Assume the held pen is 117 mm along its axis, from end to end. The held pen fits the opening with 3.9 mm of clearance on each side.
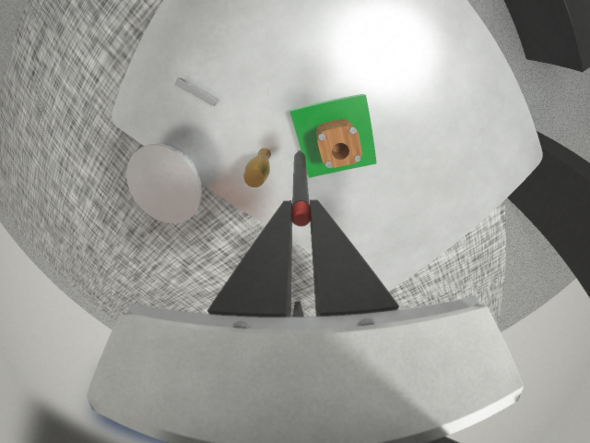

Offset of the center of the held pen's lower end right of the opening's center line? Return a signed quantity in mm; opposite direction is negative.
-38.8
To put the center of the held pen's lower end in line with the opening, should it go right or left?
right
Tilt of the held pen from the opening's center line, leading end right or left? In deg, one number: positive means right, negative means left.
-2
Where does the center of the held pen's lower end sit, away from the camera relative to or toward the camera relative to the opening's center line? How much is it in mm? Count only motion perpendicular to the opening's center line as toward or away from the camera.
toward, 10.6 mm
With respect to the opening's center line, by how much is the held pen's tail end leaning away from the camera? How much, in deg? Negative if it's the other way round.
-1
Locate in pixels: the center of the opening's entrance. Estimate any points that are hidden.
(340, 151)
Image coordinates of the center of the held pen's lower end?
(299, 149)
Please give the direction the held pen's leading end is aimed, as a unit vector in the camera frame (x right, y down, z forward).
[-0.01, -0.57, 0.82]
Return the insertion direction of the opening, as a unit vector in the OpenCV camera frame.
[0.02, -0.59, 0.81]
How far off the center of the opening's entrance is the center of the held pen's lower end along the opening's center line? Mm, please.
Can't tell exactly from this far: about 0 to 9 mm. A closer look would settle it.
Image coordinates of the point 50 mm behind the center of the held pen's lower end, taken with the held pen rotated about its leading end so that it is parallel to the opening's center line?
(297, 170)
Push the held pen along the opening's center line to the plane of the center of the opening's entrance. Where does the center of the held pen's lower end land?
(299, 147)
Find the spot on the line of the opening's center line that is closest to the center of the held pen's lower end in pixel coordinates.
(341, 153)
